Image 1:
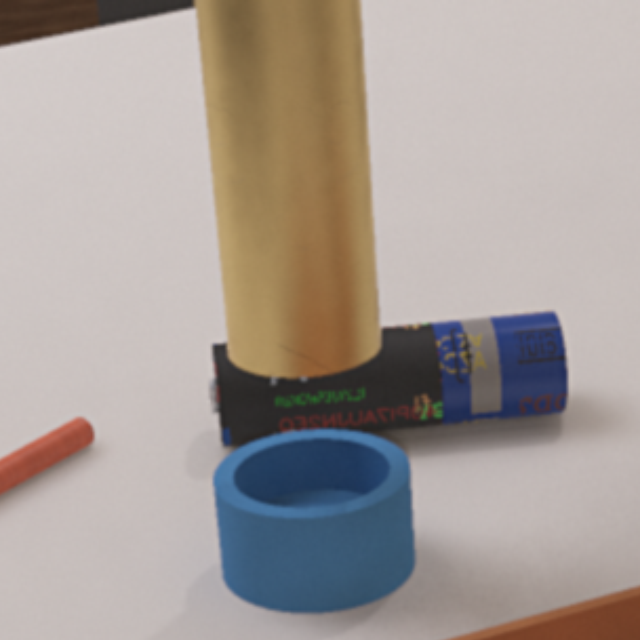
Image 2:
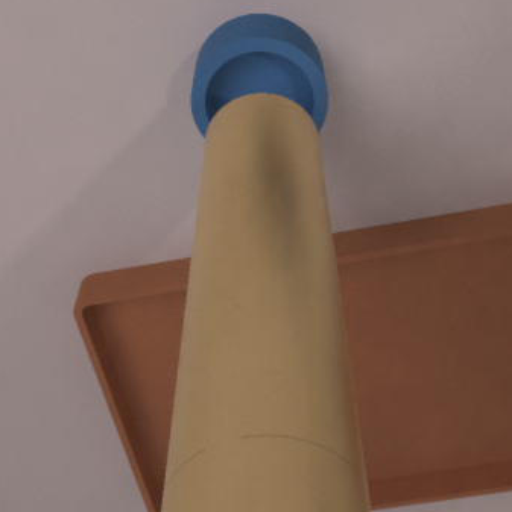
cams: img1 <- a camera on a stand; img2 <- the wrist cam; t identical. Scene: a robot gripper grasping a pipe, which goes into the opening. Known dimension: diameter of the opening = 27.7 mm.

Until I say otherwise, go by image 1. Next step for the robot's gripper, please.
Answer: It's lined up and straight, so guide it straight in.
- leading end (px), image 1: [304, 346]
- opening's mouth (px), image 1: [311, 471]
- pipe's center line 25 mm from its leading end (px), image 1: [293, 206]
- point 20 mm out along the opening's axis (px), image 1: [303, 367]
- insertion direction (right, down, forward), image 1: [0.07, 0.89, 0.45]
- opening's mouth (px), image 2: [259, 102]
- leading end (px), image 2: [262, 145]
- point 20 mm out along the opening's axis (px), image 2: [259, 137]
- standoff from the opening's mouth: 24 mm
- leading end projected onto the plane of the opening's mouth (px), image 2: [261, 103]
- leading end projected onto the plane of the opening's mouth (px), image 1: [314, 471]
